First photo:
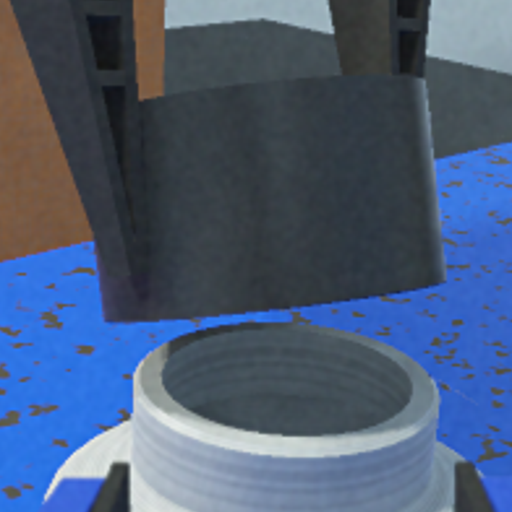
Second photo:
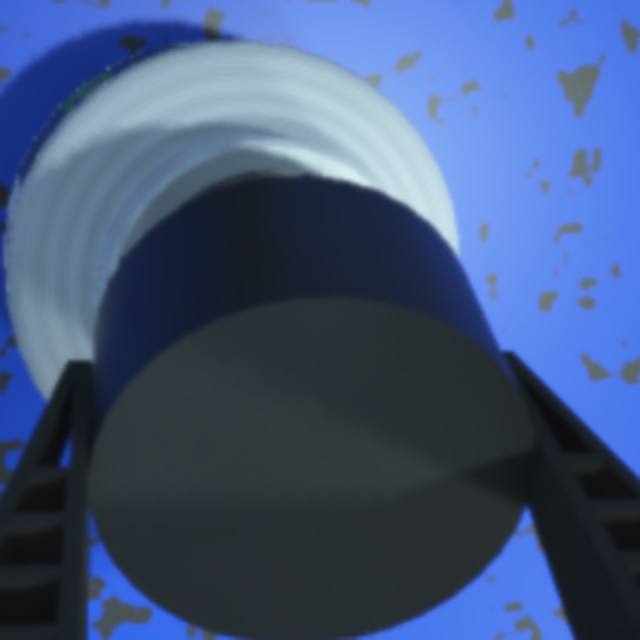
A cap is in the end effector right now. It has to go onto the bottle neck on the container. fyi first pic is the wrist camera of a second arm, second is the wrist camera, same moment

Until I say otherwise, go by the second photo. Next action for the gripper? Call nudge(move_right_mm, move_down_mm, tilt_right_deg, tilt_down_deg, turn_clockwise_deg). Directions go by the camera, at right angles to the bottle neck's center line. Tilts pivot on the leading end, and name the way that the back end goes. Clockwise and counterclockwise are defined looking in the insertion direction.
nudge(0.0, -3.7, 5, -20, 0)

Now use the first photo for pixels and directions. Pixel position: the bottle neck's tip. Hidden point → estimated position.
[287, 378]

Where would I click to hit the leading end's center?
[275, 300]

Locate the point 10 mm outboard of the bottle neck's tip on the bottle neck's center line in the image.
[291, 319]

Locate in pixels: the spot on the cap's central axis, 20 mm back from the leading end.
[260, 171]

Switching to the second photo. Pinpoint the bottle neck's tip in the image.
[267, 302]

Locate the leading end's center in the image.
[284, 345]

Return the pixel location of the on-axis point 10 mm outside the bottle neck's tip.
[282, 316]

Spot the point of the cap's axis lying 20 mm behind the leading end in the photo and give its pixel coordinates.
[301, 434]

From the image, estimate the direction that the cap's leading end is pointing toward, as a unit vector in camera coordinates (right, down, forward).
[-0.02, -0.53, 0.85]

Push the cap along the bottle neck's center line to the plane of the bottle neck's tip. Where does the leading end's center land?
[266, 327]

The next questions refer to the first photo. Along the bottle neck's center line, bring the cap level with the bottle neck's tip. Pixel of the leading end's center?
[271, 370]
